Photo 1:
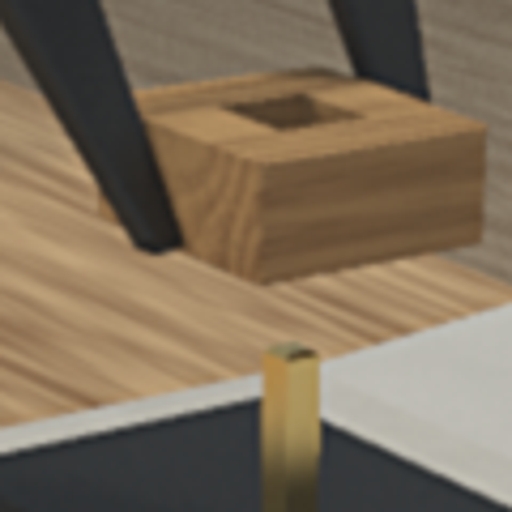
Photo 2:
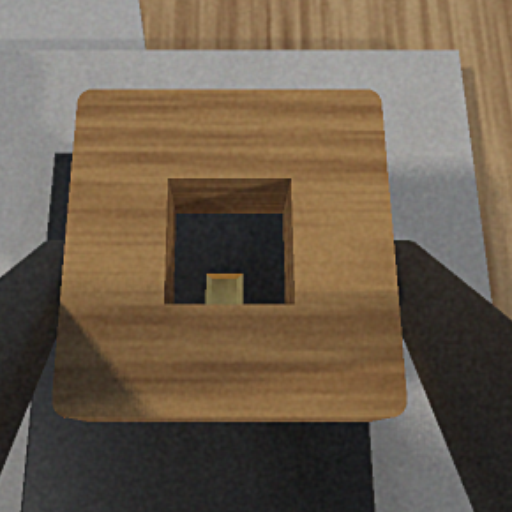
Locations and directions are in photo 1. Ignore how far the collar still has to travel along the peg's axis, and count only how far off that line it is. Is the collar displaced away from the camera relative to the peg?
No
